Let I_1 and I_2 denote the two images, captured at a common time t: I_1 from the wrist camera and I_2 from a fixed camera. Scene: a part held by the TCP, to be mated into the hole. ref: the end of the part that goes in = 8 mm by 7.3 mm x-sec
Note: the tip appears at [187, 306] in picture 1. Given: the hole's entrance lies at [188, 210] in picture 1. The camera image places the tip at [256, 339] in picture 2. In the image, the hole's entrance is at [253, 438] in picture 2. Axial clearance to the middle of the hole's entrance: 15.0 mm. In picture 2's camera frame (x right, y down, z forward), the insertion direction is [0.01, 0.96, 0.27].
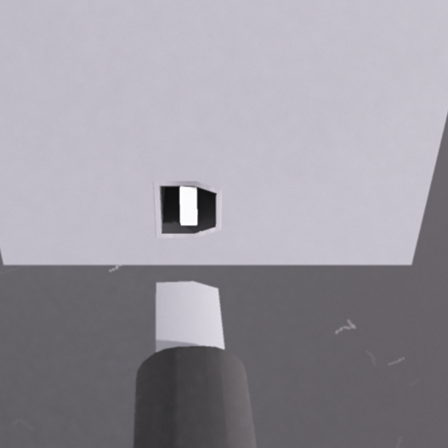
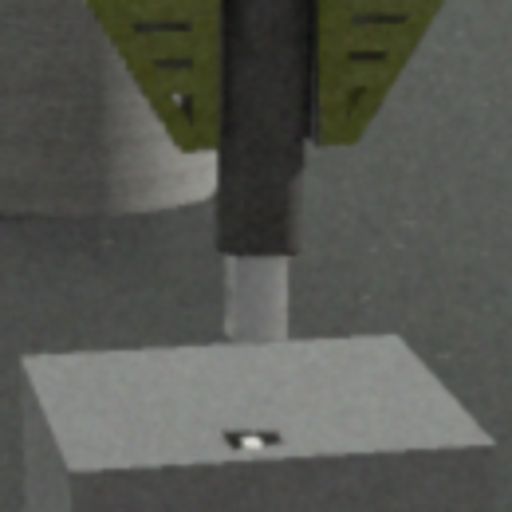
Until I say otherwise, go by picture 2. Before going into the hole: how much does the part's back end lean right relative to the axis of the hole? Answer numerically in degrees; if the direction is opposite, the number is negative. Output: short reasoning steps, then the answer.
Tip at [256, 339]
30 mm back along its center line: [261, 119]
If it were straight, that would be at [253, 121]
The difference has a component of 7.7 px right
At about 7.47 px/mm, that's 7.7 / 7.47 = 1.0 mm
Its back end leans asin(1.0 / 30) = 2° that way, so its tip points left
So: 2
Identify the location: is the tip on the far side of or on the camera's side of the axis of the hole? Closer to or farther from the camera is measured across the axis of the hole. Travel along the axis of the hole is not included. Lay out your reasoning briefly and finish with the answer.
Picture 2: tip at [256, 339], hole at [253, 438]
Picture 1: tip at [187, 306], hole at [188, 210]
Let g be the gap along the axis, d the offset away from picture 2's camera, and s the offset to the right in picture 2
s ≈ 0.6 mm
In picture 2 it looks 13.5 mm out along the axis: 0.96 g + 0.28 d = 13.5
In picture 1 it looks 11.7 mm out along the axis: 0.61 g - 0.78 d + 0.11 s = 11.7
Solving: g = 15.0 mm, d = -3.2 mm
So: Camera's side
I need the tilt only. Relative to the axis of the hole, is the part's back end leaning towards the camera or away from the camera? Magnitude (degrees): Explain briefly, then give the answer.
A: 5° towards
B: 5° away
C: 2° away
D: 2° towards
If it were straight, the part would be seen about 76° from end-on
It's seen about 81° from end-on
Its back end leans 81 - 76 = 5° away from the camera, so its tip points towards the camera
So: B
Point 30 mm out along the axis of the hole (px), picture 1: [183, 389]
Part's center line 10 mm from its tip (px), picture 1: [190, 365]
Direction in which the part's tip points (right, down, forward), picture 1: [-0.05, -0.53, 0.85]
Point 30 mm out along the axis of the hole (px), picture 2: [250, 226]
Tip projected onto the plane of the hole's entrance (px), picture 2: [257, 445]
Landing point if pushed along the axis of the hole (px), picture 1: [189, 228]
